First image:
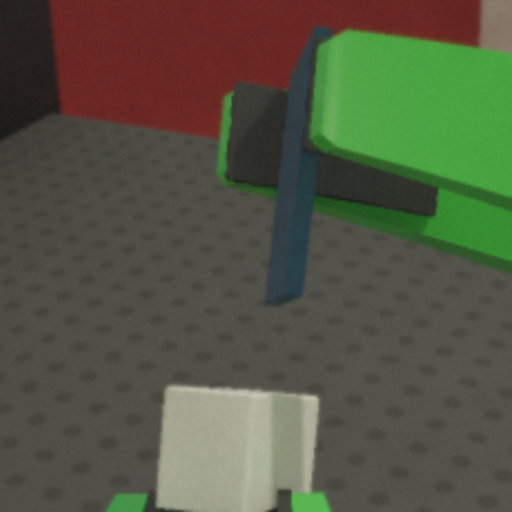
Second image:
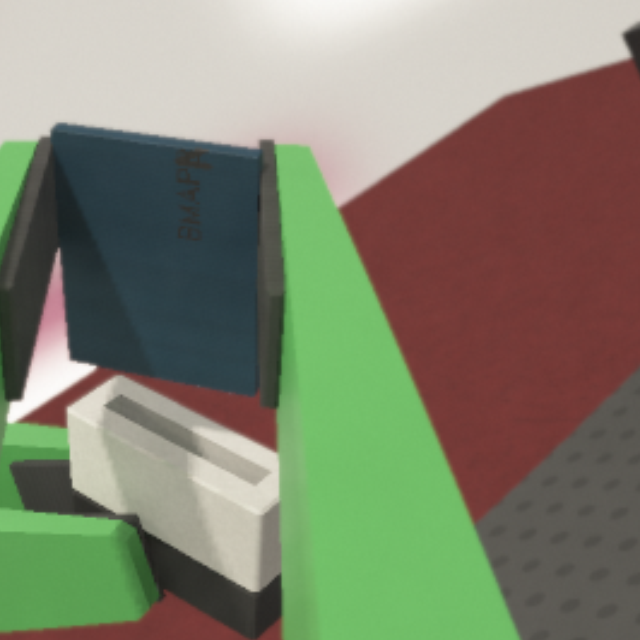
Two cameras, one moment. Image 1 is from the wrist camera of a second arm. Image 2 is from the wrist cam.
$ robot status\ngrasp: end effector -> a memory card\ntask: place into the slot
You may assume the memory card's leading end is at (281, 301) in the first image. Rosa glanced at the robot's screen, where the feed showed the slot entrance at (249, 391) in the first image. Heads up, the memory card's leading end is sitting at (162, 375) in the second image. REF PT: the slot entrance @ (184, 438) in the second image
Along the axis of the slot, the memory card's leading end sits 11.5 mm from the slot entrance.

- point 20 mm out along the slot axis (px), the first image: (263, 232)
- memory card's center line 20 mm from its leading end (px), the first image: (299, 144)
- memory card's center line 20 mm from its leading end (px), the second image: (157, 233)
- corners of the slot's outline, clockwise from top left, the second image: (102, 405), (120, 393), (272, 471), (255, 486)
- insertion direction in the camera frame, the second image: [0.02, 0.88, 0.48]
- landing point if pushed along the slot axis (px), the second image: (163, 448)
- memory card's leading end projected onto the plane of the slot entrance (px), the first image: (273, 393)
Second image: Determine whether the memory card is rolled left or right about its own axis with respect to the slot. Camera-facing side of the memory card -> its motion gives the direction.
right
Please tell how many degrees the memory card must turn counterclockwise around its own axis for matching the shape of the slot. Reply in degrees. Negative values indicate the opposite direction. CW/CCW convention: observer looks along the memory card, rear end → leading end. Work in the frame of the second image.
-20.8
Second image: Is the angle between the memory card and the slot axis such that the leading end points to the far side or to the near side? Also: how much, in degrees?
1.2 degrees to the far side
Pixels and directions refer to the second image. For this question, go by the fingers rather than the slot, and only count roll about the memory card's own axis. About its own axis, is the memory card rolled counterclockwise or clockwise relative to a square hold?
clockwise
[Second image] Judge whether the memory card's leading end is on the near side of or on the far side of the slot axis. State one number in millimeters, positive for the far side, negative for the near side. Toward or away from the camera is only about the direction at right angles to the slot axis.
-2
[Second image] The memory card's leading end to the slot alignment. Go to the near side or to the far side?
far side
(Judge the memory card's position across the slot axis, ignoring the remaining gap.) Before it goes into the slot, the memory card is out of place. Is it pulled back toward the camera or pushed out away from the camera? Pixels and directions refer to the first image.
Pulled back
